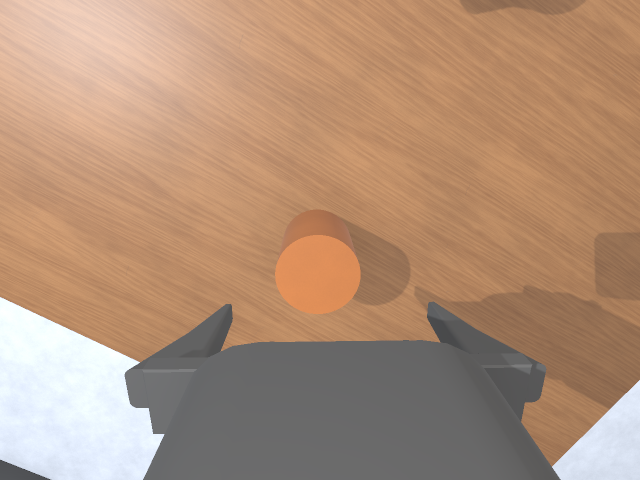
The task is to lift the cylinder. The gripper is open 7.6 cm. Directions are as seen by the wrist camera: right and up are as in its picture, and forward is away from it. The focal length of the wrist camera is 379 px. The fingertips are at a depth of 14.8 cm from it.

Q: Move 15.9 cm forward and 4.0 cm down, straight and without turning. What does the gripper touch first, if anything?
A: Nothing

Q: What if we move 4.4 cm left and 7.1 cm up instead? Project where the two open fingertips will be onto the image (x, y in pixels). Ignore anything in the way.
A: (118, 129) and (314, 129)

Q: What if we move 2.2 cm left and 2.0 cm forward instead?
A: (191, 303) and (364, 301)

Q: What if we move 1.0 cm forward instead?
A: (237, 307) and (420, 305)

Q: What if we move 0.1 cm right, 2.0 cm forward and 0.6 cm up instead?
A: (245, 289) and (417, 287)
